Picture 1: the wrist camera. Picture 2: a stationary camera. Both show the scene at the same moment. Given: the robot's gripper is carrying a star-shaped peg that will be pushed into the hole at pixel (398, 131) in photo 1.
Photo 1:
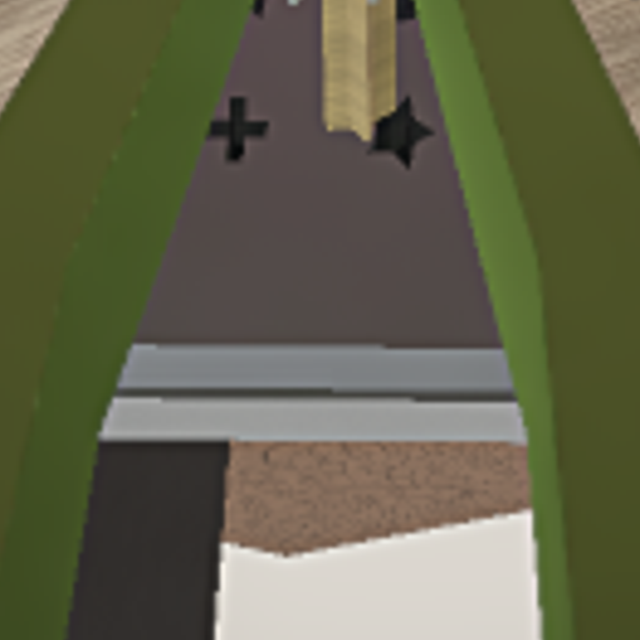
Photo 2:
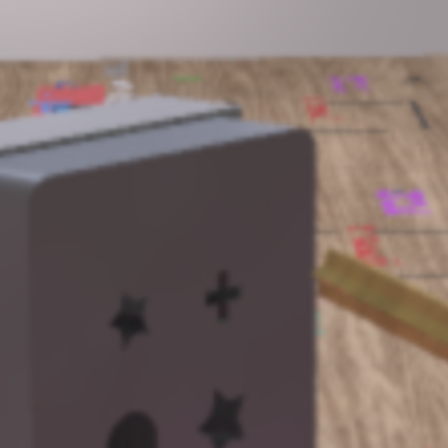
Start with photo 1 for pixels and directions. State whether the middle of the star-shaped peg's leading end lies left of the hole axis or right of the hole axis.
left

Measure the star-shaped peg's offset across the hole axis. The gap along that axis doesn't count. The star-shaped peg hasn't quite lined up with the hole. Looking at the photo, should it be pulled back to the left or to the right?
It should be pulled back to the right.

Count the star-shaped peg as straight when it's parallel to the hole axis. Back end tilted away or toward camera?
away

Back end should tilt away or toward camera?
toward

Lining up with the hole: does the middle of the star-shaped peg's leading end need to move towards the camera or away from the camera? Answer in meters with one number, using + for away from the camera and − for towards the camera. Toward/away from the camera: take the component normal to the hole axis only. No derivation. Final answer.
0.0132

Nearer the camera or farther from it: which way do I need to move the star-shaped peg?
Farther from it.

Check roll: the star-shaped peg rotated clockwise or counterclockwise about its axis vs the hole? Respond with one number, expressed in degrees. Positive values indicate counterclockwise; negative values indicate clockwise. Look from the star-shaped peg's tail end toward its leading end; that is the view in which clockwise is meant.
0
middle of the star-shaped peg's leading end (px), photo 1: x=357, y=111
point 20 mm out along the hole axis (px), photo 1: x=403, y=72
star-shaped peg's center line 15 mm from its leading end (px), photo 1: x=355, y=25
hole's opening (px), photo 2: x=130, y=318
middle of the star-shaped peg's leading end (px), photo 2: x=327, y=269
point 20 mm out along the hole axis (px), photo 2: x=217, y=335
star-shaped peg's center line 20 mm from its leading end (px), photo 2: x=422, y=318
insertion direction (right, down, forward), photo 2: [-0.72, -0.13, 0.68]
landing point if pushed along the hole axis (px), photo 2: x=154, y=239
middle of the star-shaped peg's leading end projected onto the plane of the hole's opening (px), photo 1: x=353, y=226

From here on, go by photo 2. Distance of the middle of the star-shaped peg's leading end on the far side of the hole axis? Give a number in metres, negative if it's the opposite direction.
0.0023

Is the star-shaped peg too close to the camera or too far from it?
Too far
